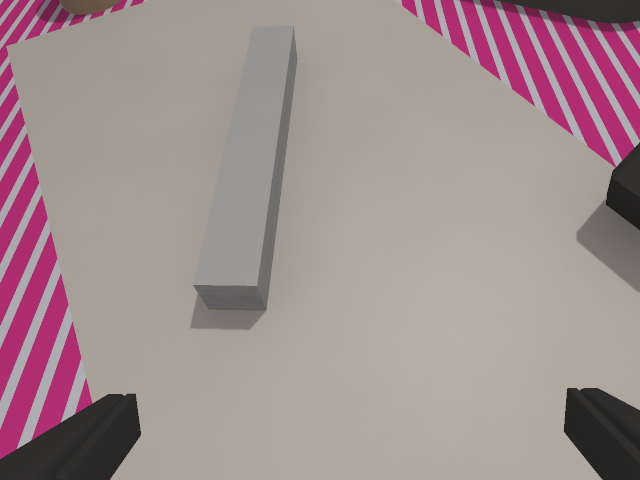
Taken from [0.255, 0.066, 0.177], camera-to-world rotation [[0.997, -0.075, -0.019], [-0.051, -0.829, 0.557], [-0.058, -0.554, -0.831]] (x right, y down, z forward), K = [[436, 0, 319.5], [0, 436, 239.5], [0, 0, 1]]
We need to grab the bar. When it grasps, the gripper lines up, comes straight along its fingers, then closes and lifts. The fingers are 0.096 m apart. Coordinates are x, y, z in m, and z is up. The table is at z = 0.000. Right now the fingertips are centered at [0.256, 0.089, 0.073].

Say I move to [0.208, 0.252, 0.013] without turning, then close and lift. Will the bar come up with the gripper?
Yes.

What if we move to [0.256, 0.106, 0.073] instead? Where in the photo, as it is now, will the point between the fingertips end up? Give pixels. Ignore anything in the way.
[340, 336]

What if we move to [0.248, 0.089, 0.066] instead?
[310, 418]

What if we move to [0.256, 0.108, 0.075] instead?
[340, 329]
